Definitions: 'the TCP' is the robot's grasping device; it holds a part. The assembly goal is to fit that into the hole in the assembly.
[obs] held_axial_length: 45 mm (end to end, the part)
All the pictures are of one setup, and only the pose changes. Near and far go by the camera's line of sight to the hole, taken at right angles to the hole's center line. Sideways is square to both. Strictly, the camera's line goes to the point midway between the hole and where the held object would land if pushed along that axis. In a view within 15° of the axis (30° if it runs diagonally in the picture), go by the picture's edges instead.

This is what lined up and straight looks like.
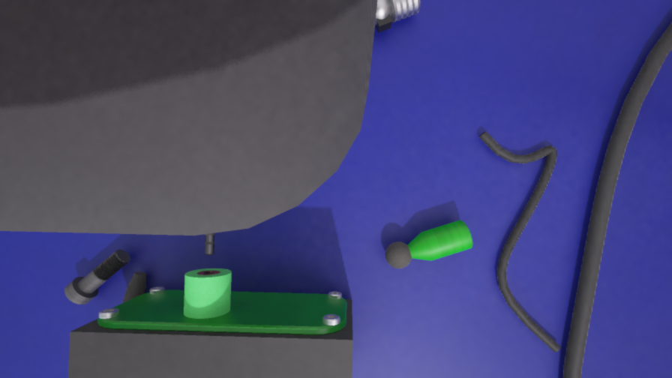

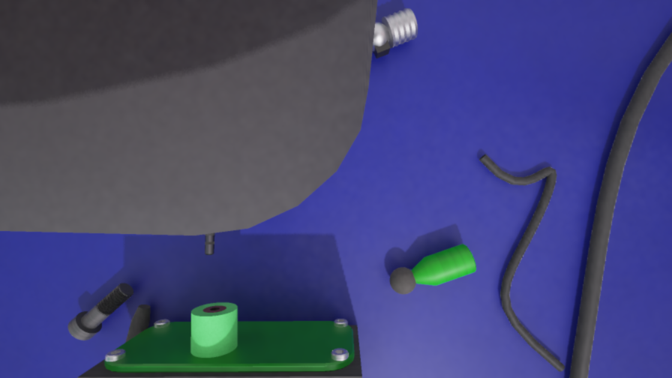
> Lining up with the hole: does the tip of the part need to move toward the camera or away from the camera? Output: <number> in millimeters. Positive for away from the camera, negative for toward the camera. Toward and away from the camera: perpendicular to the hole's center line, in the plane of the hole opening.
-0.8
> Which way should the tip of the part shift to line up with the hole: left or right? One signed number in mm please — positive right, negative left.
2.1
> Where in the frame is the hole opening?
(214, 309)
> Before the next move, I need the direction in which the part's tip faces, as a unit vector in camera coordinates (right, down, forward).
[-0.02, 1.00, -0.03]

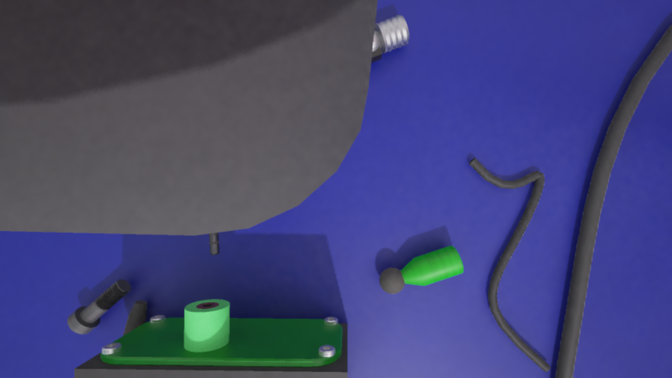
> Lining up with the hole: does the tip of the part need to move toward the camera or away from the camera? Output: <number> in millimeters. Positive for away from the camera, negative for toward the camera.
6.0
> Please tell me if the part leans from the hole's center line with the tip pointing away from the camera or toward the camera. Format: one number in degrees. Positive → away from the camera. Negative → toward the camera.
-2
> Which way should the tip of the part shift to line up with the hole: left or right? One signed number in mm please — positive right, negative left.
-2.4
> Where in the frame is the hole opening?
(207, 305)
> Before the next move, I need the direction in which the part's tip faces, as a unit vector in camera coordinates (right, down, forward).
[0.08, 1.00, -0.03]

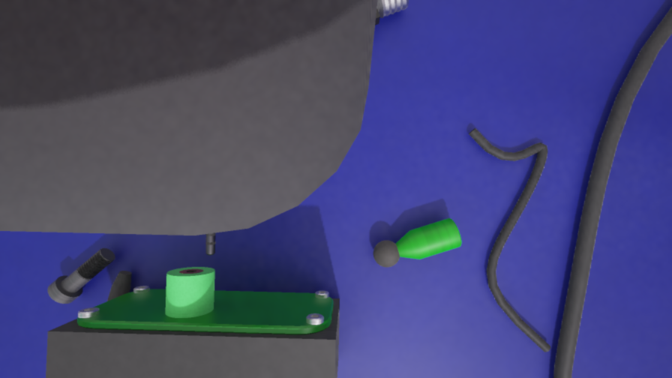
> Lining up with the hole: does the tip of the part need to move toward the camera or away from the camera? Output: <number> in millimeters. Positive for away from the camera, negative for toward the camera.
-1.3
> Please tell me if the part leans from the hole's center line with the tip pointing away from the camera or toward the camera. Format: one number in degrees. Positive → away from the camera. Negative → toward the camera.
4
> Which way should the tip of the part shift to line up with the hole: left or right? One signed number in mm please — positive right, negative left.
-6.7
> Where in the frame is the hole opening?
(191, 271)
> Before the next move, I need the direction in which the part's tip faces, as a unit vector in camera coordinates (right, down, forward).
[-0.03, 1.00, 0.04]

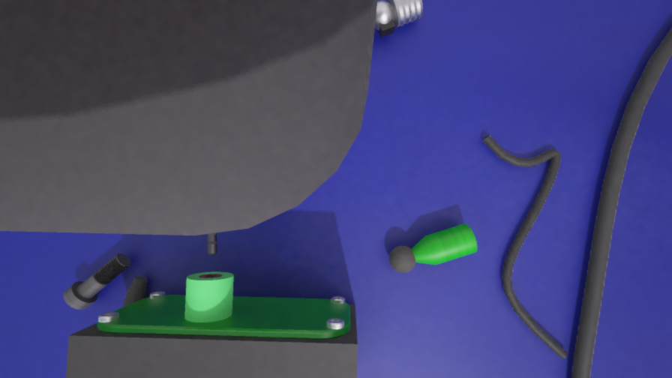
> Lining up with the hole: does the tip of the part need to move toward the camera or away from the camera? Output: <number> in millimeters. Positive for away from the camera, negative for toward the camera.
-0.9
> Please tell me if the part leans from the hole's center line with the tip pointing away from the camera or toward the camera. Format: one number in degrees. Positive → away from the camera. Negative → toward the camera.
-1
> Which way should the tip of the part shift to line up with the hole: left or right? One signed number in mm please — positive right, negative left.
-0.3
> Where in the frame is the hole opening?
(210, 276)
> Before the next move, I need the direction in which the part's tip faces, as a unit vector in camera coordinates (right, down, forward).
[0.05, 1.00, -0.06]

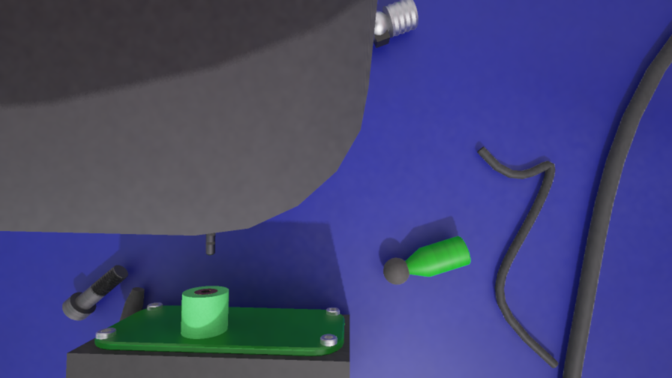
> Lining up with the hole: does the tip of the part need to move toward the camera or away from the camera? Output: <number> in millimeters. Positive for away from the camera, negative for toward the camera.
-0.5
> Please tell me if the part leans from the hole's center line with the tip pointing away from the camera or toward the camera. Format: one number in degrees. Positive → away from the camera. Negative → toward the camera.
2
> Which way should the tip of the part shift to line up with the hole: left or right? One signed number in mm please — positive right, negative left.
-1.2
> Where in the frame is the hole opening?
(206, 291)
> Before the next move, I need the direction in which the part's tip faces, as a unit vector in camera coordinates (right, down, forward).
[-0.02, 1.00, 0.02]

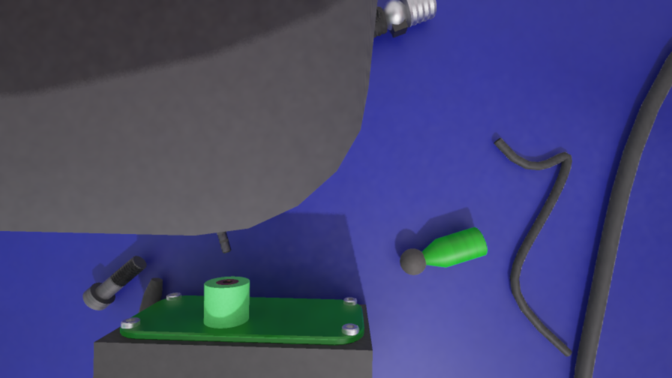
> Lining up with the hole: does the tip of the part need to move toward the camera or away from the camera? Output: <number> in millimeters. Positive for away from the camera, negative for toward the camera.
0.9
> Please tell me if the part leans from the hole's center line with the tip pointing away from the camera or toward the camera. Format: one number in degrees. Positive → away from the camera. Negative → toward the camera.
-7
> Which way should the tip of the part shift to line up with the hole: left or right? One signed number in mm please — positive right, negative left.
0.3
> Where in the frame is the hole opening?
(227, 282)
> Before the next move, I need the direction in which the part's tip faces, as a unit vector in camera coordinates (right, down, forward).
[0.28, 0.96, -0.02]

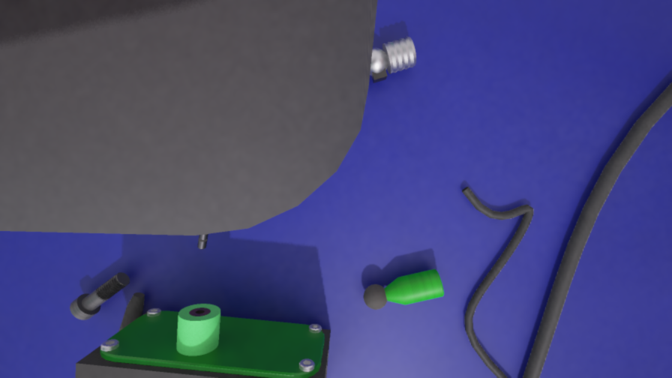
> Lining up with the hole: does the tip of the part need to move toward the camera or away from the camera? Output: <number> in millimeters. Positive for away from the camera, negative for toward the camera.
2.4
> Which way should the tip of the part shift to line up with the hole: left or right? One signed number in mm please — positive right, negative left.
0.9
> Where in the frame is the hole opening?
(200, 311)
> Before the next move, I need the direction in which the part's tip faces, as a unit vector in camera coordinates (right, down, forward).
[-0.29, 0.88, 0.38]
